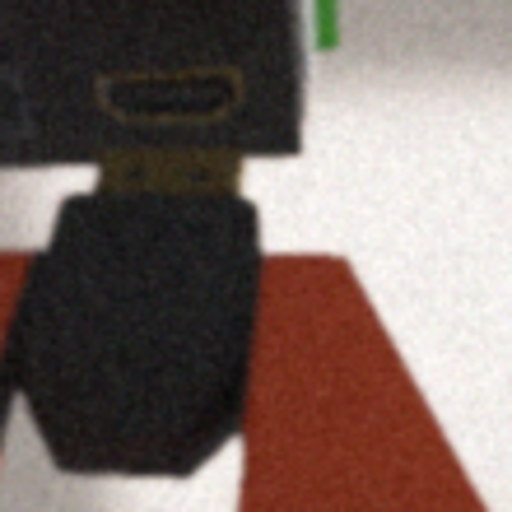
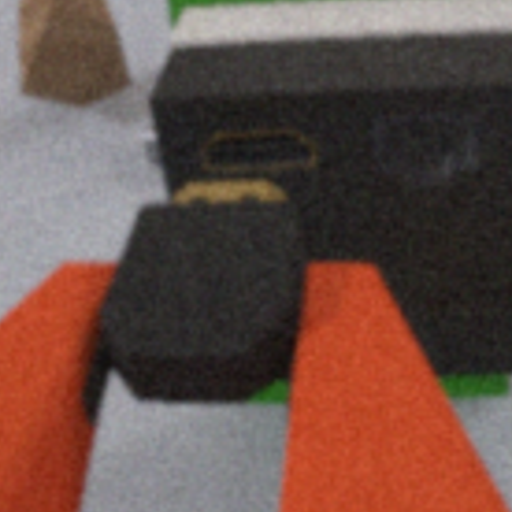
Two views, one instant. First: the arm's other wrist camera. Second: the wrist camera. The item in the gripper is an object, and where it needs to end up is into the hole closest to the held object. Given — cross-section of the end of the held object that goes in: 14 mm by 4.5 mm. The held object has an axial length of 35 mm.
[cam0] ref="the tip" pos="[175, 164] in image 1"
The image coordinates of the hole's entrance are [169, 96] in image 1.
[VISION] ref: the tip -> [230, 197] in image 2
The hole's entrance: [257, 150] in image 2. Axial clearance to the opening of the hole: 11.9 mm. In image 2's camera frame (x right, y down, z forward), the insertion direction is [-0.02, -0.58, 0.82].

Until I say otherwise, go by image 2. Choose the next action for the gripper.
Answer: Tilt the object's back end 6° farther from the camera, pivoting on its tip. Twist it 3° counterclockwise, as seen from its back end. Move the object 2.2 mm right. Then slide it straight in.

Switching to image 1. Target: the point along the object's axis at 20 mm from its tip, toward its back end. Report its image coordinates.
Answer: [145, 316]

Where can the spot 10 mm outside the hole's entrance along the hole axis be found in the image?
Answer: [156, 149]

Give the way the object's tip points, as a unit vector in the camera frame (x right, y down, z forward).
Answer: [0.00, -0.66, 0.75]

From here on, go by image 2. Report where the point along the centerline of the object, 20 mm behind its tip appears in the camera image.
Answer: [208, 289]

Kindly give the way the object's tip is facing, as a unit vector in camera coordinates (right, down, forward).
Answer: [-0.04, -0.49, 0.87]

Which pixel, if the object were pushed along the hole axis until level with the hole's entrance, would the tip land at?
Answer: [241, 147]

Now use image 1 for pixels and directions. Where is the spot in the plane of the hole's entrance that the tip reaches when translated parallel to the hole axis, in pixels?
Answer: [189, 101]
